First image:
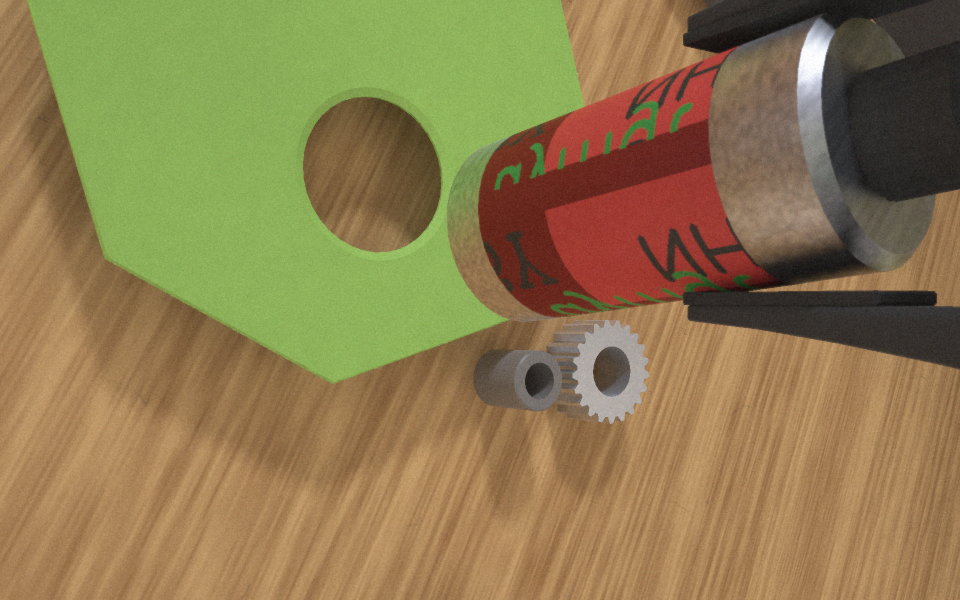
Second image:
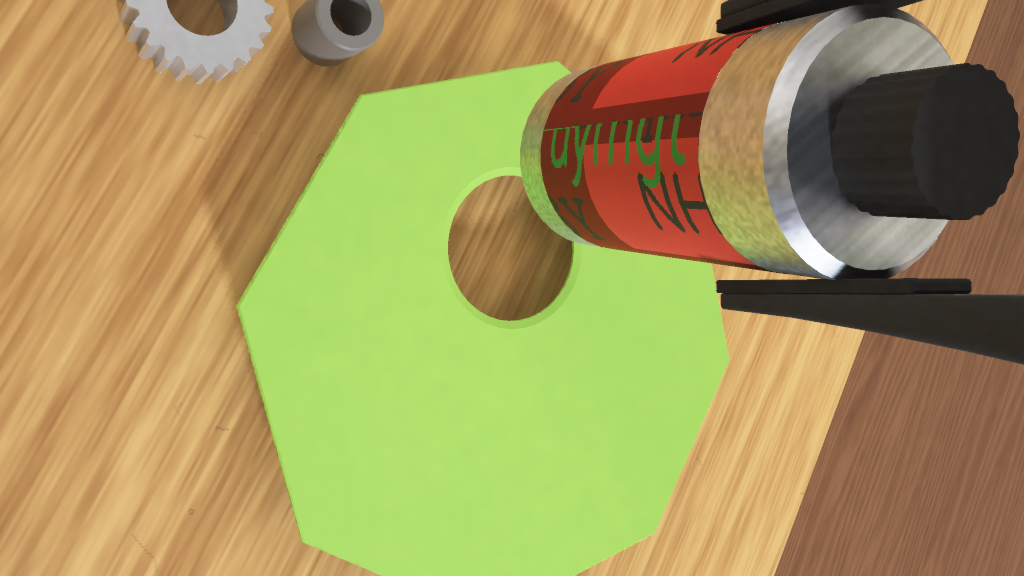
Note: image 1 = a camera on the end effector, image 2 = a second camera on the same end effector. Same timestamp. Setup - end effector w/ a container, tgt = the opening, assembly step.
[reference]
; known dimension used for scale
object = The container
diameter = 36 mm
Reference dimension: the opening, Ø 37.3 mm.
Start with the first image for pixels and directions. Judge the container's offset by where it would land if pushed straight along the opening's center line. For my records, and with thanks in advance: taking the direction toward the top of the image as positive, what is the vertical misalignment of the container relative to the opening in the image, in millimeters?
-19.2 mm

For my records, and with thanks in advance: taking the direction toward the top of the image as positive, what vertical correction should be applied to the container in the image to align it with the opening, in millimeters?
+19.2 mm

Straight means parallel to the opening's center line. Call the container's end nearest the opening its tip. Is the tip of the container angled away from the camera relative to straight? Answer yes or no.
no

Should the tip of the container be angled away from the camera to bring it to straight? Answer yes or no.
yes

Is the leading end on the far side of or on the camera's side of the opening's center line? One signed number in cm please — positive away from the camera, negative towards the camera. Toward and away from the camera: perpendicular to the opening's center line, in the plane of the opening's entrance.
0.19

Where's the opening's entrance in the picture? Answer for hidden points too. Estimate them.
(377, 174)

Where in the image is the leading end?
(512, 233)

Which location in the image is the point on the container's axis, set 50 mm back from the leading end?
(726, 177)

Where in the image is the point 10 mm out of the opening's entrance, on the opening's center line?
(398, 167)

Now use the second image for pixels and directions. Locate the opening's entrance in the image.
(515, 248)

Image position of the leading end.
(594, 158)

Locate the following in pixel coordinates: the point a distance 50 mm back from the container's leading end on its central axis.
(756, 151)

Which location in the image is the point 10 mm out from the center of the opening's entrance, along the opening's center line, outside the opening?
(535, 247)

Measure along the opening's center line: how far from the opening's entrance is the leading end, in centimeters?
4.39 cm

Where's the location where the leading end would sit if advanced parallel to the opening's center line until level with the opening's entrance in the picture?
(492, 175)

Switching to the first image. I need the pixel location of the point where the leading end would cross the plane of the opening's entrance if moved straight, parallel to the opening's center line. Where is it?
(404, 250)
